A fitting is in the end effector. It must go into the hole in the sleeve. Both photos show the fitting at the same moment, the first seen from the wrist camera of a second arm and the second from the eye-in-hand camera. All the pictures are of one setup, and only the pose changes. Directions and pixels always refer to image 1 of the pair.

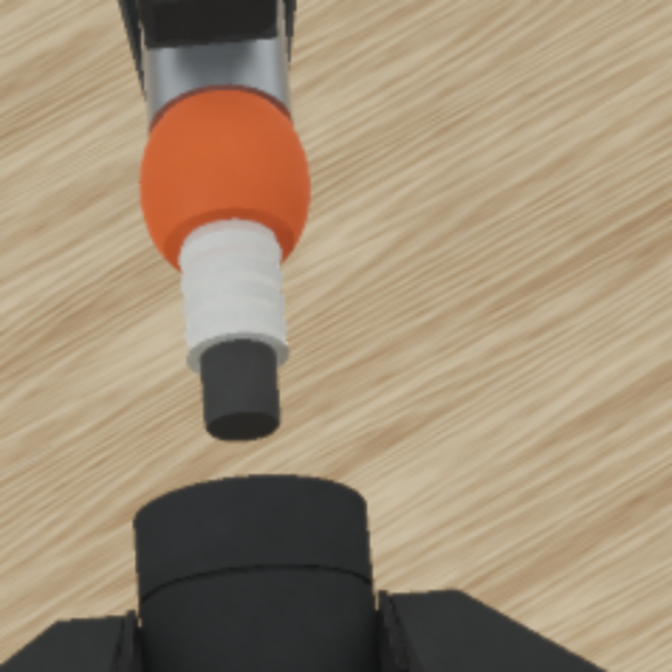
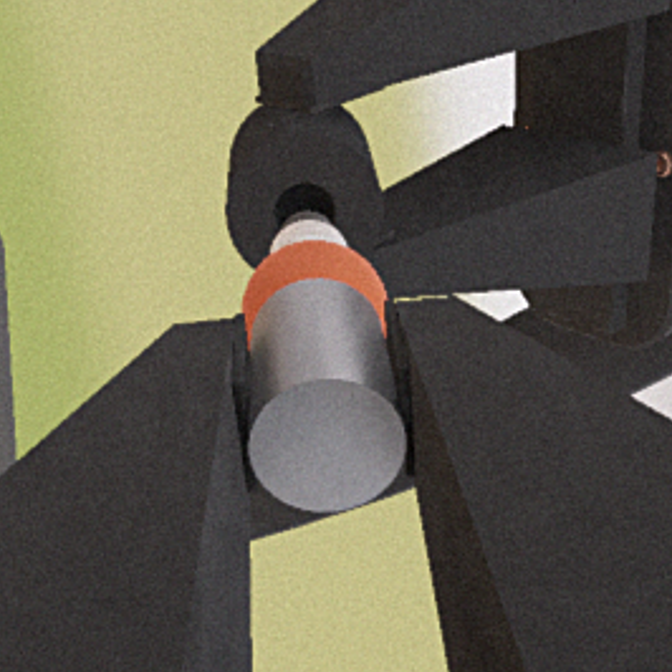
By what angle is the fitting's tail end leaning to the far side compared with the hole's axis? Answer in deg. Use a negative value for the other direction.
0.0
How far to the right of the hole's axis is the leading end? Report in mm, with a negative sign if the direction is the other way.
0.0
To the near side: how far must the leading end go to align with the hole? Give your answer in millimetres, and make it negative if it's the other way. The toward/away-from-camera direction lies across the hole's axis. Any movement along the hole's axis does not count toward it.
0.0
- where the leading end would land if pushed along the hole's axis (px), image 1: [249, 518]

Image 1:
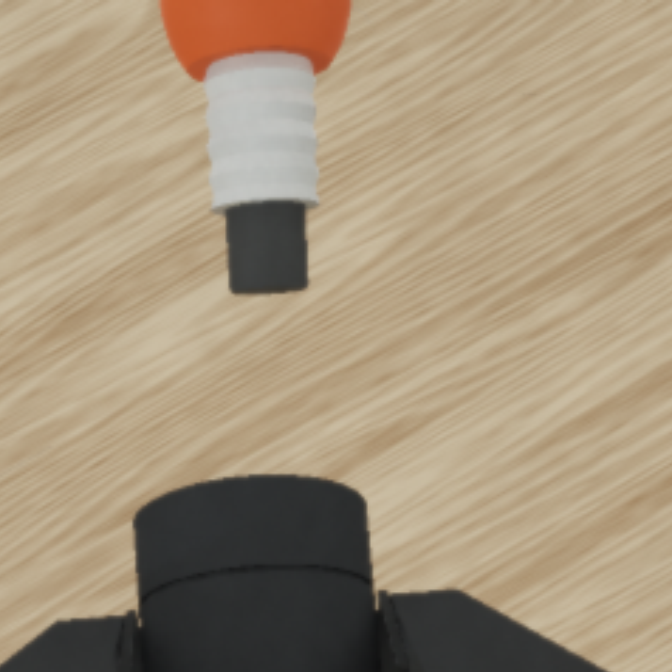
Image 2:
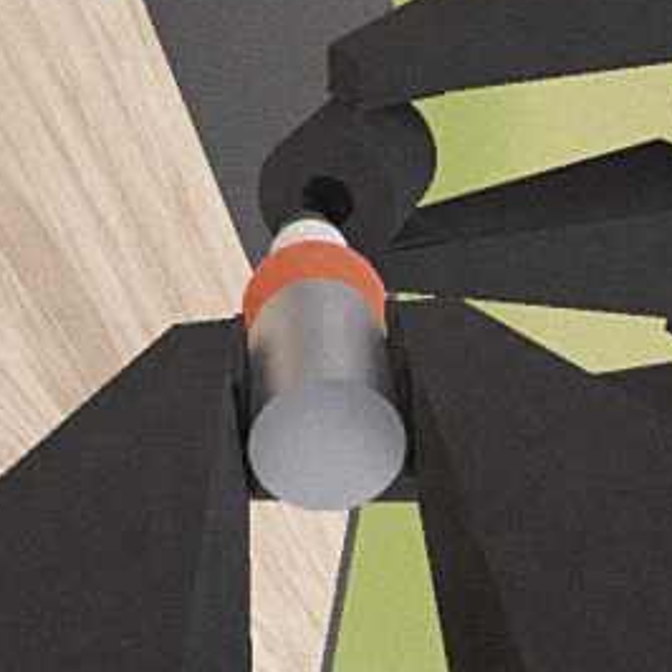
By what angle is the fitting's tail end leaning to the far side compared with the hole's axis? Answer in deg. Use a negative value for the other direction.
-23.3
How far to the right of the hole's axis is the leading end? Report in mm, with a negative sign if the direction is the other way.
3.7
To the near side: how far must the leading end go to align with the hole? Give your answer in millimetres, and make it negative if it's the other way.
-5.3
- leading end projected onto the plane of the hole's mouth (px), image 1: [285, 496]

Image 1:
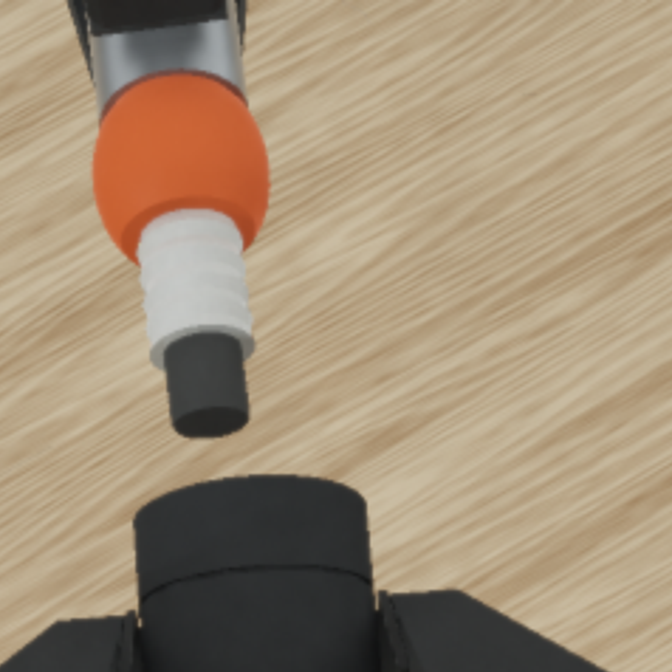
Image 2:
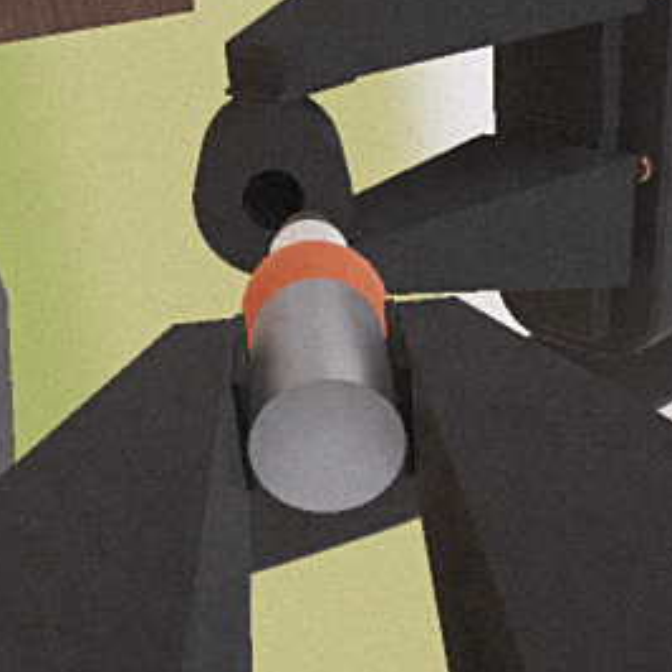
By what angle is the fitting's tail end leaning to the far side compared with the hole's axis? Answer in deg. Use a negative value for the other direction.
0.2
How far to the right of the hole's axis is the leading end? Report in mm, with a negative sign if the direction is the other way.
-3.2
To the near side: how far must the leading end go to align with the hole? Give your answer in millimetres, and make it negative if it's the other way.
-4.4
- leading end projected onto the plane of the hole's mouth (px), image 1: [217, 505]
